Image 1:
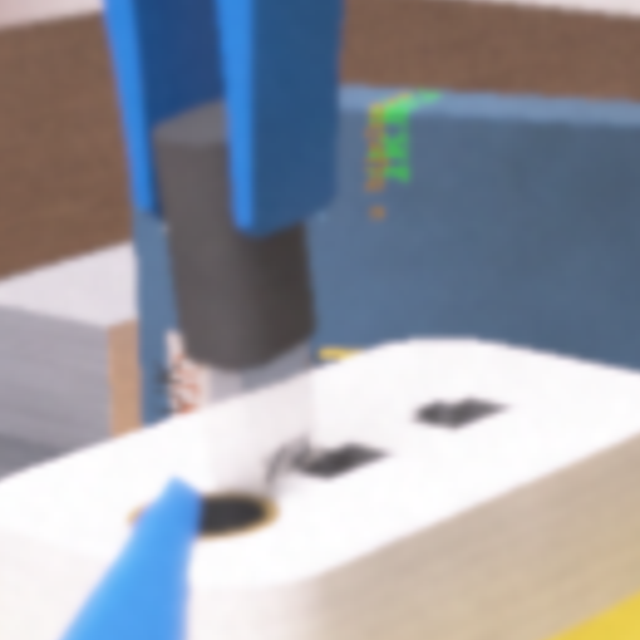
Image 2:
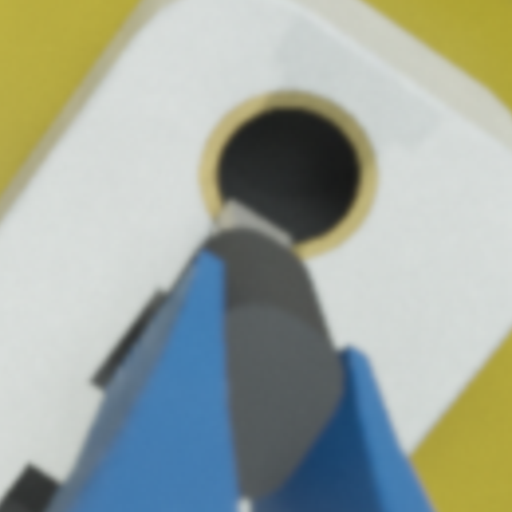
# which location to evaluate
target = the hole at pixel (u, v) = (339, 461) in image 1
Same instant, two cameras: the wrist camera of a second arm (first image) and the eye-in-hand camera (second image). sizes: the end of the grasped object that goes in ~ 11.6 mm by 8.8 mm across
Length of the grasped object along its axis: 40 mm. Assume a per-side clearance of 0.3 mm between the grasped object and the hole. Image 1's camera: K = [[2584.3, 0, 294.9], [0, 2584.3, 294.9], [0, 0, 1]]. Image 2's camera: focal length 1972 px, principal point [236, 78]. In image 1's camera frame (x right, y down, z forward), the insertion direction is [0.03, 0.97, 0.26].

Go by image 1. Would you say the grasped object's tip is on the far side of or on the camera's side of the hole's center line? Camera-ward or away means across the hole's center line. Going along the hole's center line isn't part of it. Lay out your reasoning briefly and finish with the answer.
Image 1: tip at [266, 470], hole at [339, 461]
Image 2: tip at [225, 267], hole at [152, 355]
Let g be the gap along the axis, d the offset away from image 1's camera, and s the offset to the right in image 1
s ≈ -8.2 mm
In image 1 it looks -0.8 mm out along the axis: 0.95 g + 0.32 d = -0.8
In image 2 it looks -9.2 mm out along the axis: 0.4 g + 0.88 d + 0.25 s = -9.2
Solving: g = 2.2 mm, d = -9.1 mm
Final answer: camera's side

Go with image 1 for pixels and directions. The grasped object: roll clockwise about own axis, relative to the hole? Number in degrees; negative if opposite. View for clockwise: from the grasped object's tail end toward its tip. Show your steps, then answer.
Across its tip, its midline runs from [236, 463] to [297, 478]
Matched to the hole, that would run from [237, 462] to [296, 478]
So it's rolled about 2° counterclockwise
Final answer: -2

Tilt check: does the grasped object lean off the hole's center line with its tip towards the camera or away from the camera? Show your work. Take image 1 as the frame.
If it were straight, the grasped object would be seen about 71° from end-on
It's seen about 66° from end-on
Its tail end leans 71 - 66 = 5° towards the camera, so its tip points away from the camera
Final answer: away

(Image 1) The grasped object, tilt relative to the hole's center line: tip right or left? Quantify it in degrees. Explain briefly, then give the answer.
Tip at [266, 470]
30 mm back along its center line: [234, 213]
If it were straight, that would be at [258, 204]
The difference has a component of 23.9 px left
At about 9.41 px/mm, that's 23.9 / 9.41 = 2.5 mm
Its tail end leans asin(2.5 / 30) = 5° that way, so its tip points right
Final answer: 5 degrees right

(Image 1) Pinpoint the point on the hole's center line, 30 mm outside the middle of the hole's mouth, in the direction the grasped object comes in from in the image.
[333, 203]

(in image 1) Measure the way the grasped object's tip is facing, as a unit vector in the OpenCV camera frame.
[0.11, 0.93, 0.35]

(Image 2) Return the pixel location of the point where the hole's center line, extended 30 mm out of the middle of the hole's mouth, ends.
[128, 501]

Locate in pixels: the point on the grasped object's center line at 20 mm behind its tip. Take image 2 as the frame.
[234, 327]

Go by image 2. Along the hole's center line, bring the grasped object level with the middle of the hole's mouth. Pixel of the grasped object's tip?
[225, 258]

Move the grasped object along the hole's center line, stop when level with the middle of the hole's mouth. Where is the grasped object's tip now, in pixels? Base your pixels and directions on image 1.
[267, 490]

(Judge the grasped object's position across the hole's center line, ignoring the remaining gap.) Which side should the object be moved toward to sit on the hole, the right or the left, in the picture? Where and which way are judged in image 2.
left
